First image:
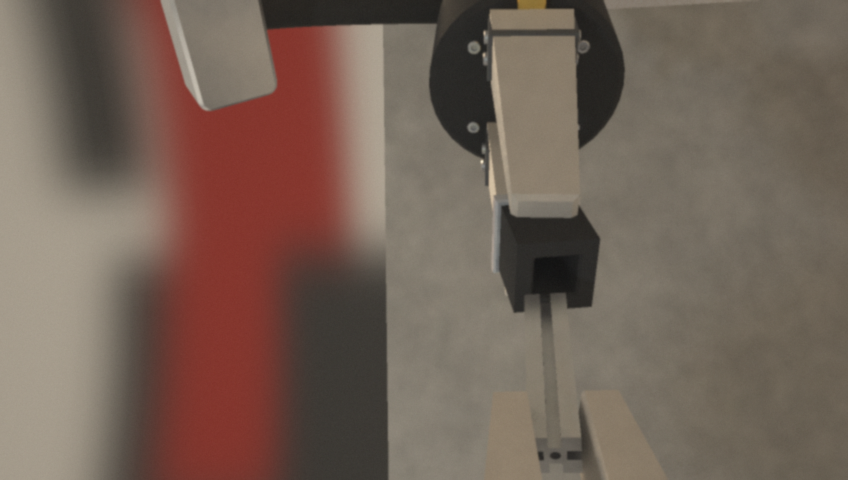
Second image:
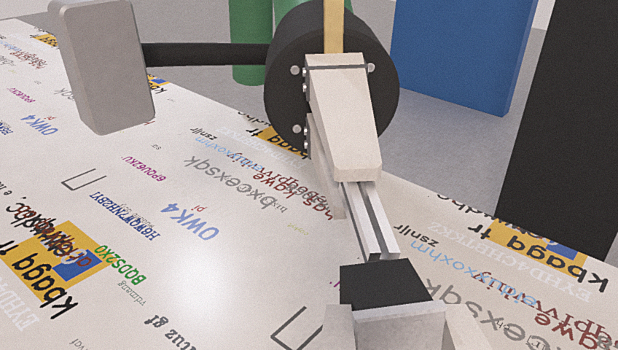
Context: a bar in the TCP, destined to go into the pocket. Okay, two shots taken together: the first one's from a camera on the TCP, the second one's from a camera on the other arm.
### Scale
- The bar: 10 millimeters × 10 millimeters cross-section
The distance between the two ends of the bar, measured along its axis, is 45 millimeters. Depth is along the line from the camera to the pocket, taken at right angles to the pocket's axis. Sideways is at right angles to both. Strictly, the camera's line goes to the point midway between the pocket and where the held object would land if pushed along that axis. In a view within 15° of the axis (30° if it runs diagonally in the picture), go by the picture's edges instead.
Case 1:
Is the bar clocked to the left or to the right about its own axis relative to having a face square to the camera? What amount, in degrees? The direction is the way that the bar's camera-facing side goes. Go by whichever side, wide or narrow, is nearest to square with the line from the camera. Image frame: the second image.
right, 25 degrees
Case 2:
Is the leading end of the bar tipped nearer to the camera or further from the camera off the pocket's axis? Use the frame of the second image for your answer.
further
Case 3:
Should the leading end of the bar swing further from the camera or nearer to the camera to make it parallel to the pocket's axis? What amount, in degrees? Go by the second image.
nearer, 10 degrees
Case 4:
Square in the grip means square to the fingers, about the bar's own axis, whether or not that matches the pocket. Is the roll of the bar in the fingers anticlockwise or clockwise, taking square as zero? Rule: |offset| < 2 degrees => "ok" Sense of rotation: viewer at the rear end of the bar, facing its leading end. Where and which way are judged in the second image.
anticlockwise
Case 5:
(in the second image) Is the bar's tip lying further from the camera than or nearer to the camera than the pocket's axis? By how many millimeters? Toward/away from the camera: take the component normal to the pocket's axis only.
nearer, 1.9 mm
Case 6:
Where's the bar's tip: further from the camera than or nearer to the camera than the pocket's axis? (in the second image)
nearer
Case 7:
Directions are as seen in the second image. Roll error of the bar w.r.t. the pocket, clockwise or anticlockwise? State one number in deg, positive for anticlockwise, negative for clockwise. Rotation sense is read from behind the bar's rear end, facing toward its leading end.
7
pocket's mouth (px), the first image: (555, 276)
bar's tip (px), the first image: (545, 309)
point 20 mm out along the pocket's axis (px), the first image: (578, 324)
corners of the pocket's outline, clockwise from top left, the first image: (535, 259), (580, 256), (576, 293), (532, 296)
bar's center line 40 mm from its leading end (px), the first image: (553, 434)
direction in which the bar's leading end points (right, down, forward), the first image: [0.12, -0.53, 0.84]
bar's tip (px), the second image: (382, 264)
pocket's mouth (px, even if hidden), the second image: (373, 290)
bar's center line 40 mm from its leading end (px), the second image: (355, 187)
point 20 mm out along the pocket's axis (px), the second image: (357, 253)
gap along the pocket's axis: 7.1 mm
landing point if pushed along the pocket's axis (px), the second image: (388, 277)
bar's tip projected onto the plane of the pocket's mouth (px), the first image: (539, 293)
